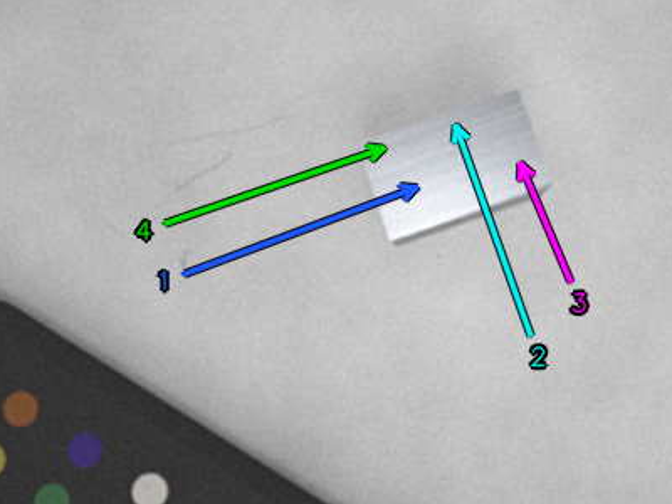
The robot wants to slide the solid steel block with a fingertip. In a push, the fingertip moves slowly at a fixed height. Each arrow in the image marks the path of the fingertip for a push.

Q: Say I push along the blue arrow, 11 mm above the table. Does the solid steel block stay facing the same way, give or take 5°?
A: Yes
